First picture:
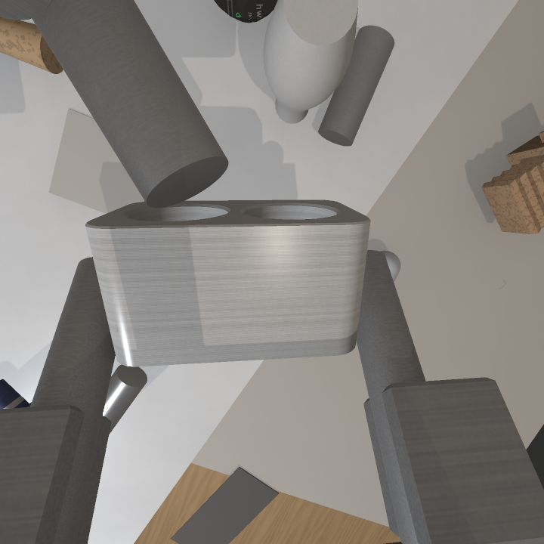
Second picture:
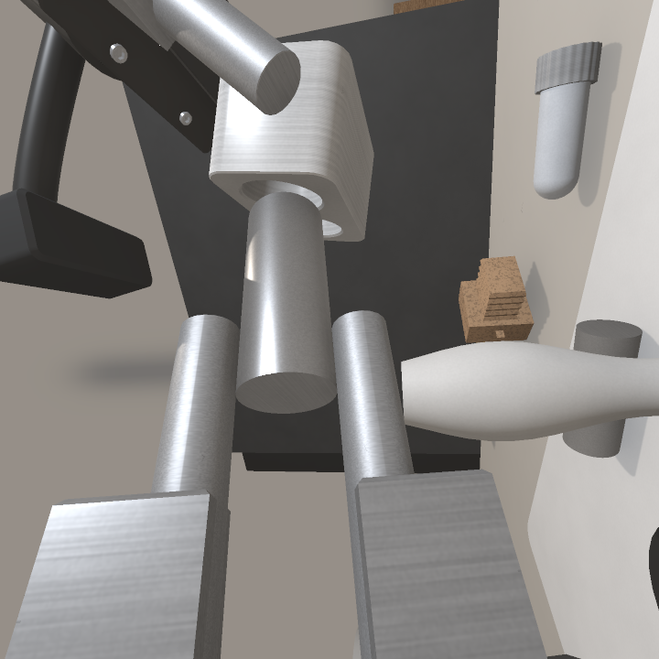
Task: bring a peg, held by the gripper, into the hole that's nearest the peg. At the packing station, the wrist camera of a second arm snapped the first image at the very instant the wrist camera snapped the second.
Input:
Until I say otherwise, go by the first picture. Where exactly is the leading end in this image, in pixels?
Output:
(189, 183)
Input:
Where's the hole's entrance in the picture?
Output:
(179, 211)
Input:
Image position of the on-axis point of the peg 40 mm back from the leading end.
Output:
(95, 27)
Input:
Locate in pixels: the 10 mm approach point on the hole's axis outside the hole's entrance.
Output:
(174, 167)
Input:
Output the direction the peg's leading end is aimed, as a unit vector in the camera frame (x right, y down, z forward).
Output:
[0.51, 0.86, 0.08]
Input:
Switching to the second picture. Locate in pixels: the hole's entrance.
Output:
(282, 198)
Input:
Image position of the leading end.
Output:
(285, 223)
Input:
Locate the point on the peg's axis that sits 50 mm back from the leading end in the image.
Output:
(287, 374)
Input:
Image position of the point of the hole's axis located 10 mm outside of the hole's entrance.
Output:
(278, 233)
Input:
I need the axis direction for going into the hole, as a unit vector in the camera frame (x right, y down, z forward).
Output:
[0.11, -0.99, 0.00]
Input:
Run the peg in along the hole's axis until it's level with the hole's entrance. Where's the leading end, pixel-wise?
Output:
(288, 202)
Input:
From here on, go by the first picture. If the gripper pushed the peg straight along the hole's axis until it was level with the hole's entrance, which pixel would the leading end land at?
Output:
(191, 210)
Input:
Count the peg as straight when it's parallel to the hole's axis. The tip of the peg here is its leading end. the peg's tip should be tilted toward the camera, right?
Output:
no
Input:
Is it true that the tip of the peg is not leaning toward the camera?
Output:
No
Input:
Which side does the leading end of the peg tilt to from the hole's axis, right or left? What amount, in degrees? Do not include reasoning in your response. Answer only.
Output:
Right, 25°
